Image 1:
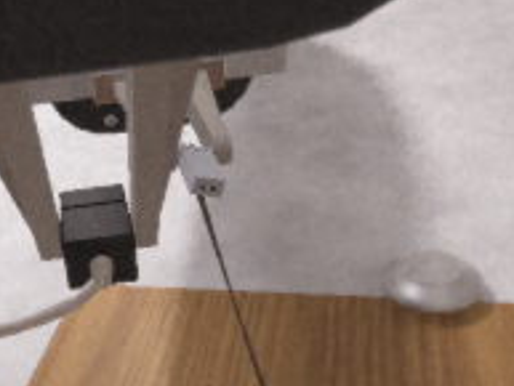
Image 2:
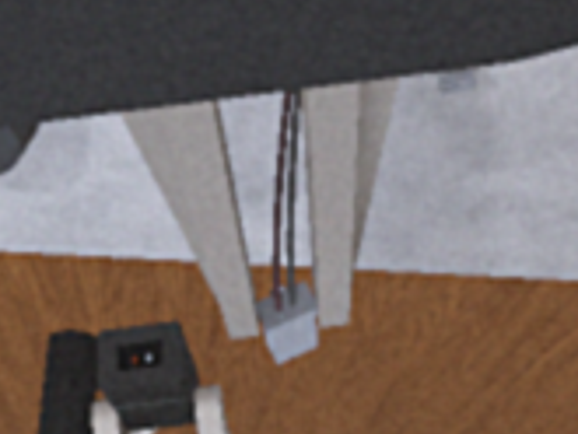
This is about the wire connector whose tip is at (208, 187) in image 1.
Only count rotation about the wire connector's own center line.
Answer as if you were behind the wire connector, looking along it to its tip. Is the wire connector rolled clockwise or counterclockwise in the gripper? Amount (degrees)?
counterclockwise, 17.8°
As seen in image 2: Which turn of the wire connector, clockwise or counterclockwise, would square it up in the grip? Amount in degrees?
clockwise, 17.8°
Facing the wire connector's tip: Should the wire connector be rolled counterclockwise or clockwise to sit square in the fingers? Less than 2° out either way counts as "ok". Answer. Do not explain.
counterclockwise
